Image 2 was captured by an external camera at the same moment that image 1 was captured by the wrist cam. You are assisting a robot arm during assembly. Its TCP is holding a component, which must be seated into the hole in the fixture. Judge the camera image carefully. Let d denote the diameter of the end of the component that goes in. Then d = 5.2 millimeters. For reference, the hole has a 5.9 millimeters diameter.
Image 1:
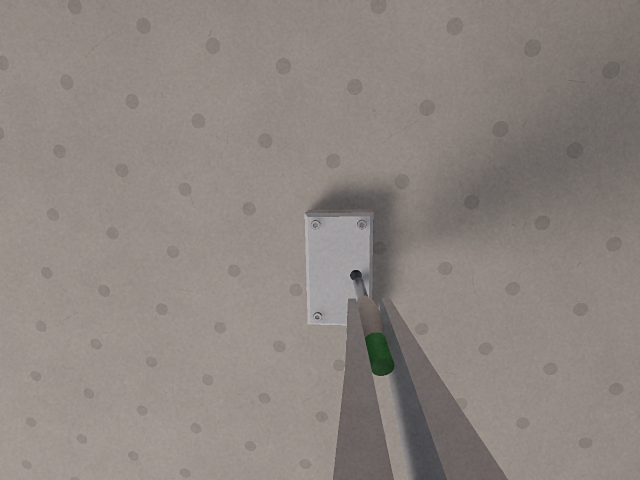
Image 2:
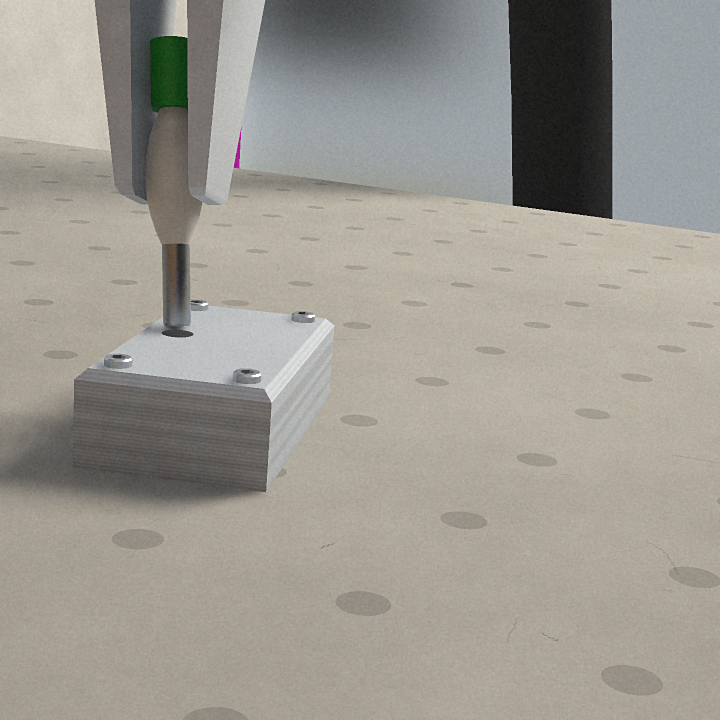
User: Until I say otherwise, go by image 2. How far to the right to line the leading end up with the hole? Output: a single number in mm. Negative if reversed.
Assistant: 0
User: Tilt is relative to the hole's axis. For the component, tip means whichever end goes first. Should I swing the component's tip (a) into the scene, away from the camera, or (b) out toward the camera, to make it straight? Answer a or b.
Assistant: a
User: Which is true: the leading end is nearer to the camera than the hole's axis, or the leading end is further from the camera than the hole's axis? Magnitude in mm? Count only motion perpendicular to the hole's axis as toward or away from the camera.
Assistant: further, 3 mm
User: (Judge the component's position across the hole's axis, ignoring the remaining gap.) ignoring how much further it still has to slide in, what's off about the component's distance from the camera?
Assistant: it's too far
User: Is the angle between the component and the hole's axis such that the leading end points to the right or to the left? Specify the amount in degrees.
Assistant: right, 3°
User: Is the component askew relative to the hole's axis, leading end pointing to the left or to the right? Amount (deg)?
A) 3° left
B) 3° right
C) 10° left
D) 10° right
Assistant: B
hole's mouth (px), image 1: [356, 275]
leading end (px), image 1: [357, 281]
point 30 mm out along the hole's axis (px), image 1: [357, 298]
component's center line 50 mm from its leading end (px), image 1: [380, 359]
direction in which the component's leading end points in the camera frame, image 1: [-0.05, -0.43, 0.90]
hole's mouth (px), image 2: [177, 333]
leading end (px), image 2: [177, 325]
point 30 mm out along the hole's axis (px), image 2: [184, 171]
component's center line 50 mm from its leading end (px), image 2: [172, 60]
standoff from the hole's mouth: 1 mm
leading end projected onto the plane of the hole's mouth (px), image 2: [177, 329]
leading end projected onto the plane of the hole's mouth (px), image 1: [357, 281]
